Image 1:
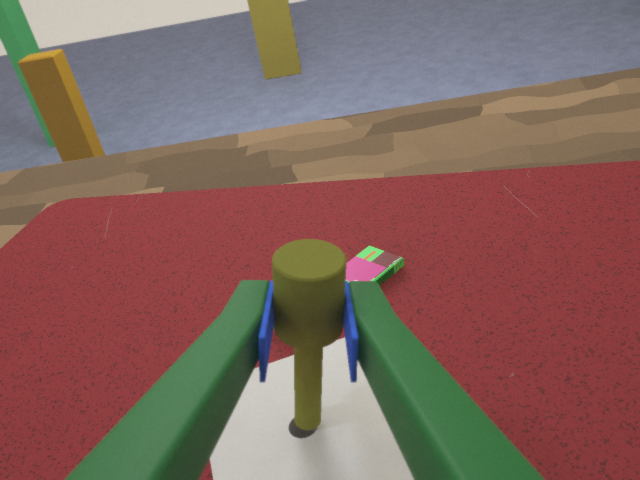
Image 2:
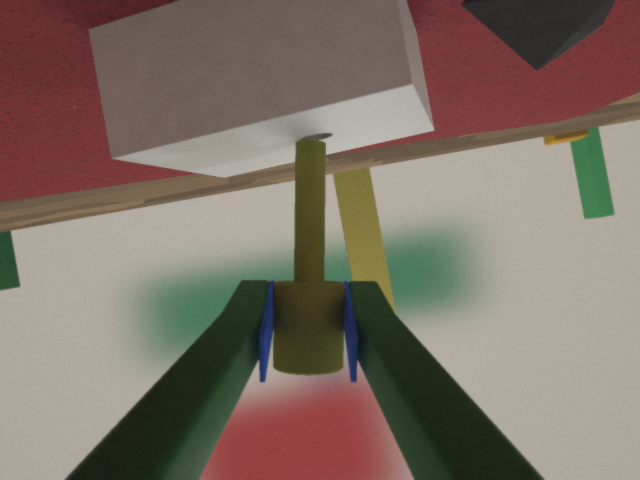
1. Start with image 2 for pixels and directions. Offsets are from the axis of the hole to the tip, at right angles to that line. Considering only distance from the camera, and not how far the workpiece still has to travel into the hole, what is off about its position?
It is too far from the camera
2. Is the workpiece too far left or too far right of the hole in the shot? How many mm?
Left, 1.5 mm
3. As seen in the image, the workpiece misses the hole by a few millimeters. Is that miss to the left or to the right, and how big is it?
To the left, 1.5 mm
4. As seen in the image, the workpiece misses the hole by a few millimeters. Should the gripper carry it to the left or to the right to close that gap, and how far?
To the right, 1.5 mm
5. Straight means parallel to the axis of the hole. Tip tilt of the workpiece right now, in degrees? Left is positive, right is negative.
-10.8°
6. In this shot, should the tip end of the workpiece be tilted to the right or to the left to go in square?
It should be tilted to the left.
